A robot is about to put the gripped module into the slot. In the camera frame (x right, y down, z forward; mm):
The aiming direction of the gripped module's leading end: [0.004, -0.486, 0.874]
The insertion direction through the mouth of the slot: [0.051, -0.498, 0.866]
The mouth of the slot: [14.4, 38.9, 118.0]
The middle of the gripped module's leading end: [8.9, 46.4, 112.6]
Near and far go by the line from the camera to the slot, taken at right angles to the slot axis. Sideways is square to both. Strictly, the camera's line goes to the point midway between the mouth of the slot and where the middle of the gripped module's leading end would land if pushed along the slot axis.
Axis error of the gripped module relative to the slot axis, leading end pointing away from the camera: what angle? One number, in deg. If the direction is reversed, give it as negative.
1
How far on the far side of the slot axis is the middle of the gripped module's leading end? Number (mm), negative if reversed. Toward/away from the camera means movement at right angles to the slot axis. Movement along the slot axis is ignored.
3.4
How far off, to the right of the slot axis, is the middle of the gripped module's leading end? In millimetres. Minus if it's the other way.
-5.4
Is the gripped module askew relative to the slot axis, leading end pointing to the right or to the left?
Left
